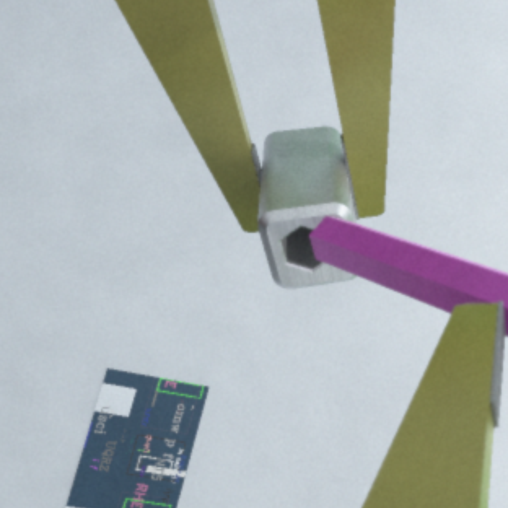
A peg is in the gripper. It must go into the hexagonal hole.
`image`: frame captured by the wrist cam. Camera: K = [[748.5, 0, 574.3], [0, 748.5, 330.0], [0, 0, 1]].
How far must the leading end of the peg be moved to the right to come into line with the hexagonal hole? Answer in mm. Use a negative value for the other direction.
-5.5
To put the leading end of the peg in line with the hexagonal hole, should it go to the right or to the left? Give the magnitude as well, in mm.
5.5 mm left
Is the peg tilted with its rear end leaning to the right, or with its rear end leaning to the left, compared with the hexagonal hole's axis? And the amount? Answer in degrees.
29 deg right
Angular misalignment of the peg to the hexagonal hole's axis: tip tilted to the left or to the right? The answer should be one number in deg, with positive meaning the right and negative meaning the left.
-29
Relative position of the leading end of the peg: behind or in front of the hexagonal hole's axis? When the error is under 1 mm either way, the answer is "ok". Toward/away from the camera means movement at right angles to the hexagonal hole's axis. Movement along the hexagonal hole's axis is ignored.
In front
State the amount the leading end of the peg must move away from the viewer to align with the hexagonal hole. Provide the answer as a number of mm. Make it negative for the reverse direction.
7.5
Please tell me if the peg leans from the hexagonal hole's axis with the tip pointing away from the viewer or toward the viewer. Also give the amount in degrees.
16 deg away
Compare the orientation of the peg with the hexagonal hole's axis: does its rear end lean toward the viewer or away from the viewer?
Toward
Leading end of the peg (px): (332, 239)
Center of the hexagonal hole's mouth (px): (306, 249)
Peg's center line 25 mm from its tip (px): (399, 264)
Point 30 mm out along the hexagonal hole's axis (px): (308, 323)
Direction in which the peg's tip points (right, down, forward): [-0.73, -0.27, 0.63]
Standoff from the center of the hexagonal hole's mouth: 9.3 mm
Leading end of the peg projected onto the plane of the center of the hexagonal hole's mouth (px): (330, 219)
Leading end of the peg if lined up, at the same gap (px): (307, 270)
